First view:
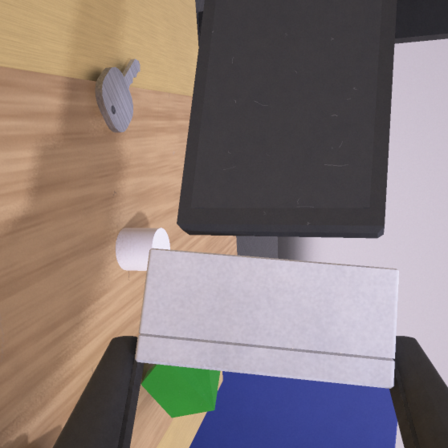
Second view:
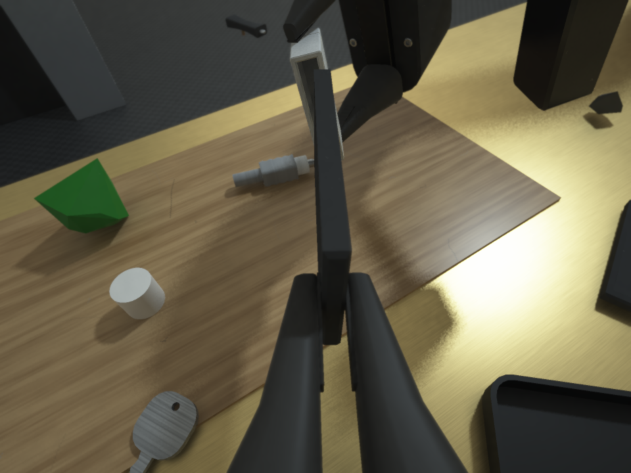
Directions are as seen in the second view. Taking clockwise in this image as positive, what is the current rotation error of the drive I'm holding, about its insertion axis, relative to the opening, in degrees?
+13°
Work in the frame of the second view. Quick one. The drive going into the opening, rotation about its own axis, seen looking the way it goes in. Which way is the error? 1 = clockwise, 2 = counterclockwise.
1
